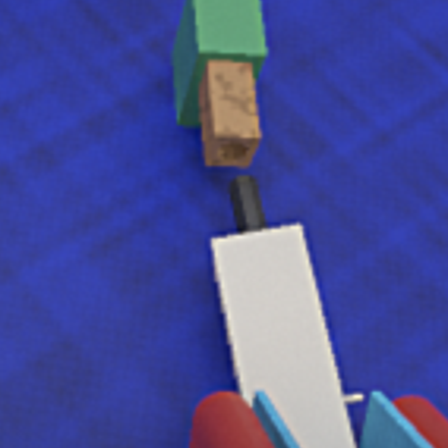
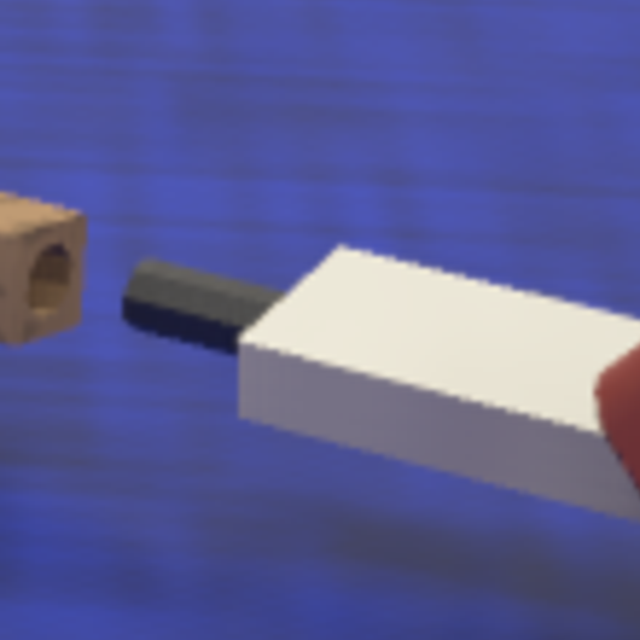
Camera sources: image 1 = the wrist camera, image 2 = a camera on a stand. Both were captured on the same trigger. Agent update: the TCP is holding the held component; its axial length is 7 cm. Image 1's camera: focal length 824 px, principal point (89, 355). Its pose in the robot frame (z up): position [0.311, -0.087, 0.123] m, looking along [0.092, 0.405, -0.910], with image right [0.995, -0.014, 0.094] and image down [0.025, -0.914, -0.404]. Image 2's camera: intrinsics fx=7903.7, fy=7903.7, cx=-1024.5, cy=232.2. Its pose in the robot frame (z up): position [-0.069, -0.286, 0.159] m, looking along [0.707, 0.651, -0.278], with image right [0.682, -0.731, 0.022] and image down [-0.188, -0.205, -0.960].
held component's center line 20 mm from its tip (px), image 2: (415, 363)
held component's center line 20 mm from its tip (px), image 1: (265, 290)
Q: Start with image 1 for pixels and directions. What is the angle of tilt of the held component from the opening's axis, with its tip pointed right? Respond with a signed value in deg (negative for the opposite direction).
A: -5
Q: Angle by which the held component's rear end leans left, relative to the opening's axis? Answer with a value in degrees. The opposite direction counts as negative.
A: -5
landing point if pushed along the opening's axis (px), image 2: (58, 273)
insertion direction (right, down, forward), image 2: [-0.73, -0.21, 0.65]
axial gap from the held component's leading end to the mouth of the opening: 6 mm
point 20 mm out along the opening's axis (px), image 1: (242, 253)
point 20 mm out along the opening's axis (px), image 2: (304, 345)
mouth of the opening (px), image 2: (49, 280)
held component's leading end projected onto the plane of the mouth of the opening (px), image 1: (238, 151)
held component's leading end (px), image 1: (241, 182)
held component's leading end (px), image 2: (139, 293)
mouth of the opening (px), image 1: (232, 151)
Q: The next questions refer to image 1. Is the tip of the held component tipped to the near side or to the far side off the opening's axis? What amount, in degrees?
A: 4 degrees to the near side
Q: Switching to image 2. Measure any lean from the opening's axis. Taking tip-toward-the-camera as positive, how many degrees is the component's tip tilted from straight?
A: 7 degrees
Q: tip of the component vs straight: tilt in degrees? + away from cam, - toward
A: -7°
